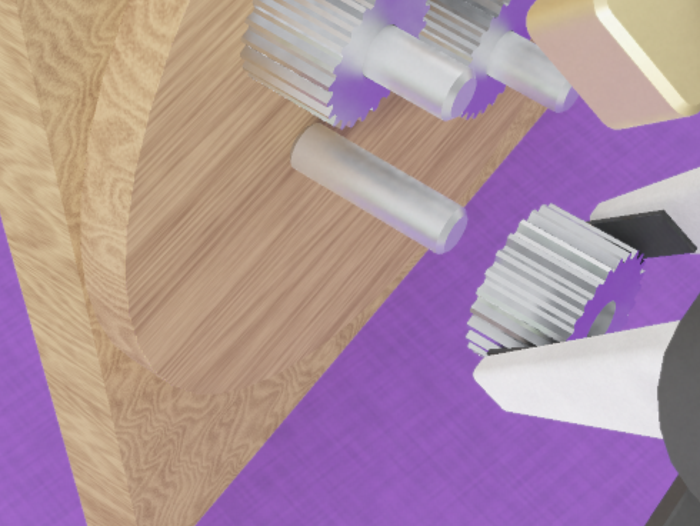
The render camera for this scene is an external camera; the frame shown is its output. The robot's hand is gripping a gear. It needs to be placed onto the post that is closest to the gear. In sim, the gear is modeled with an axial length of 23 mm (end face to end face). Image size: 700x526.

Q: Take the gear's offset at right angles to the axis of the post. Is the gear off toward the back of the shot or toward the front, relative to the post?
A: Toward the front

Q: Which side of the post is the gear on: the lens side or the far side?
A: the lens side

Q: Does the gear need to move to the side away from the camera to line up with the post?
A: Yes

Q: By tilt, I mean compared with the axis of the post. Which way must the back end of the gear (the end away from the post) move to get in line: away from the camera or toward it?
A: Away from the camera

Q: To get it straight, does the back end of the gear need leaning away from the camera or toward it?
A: Away from the camera

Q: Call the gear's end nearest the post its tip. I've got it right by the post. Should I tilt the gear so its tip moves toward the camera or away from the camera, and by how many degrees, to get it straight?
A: Tip toward the camera, 3°

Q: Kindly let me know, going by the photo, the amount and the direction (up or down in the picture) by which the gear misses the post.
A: Down, 2 mm

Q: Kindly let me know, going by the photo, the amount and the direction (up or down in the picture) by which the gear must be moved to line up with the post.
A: Up, 2 mm
